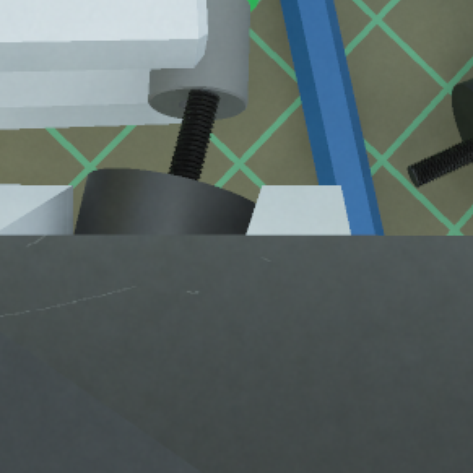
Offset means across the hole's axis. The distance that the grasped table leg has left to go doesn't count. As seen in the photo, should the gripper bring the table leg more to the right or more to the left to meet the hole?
It should bring it more to the left.
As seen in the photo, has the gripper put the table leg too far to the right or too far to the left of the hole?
It has put it too far to the right.
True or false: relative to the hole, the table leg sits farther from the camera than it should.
False
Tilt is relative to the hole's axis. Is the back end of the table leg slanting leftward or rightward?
It slants leftward.
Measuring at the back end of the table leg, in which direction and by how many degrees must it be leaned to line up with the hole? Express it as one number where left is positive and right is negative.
-11°
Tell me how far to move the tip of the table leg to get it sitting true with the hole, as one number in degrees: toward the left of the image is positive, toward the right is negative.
11°
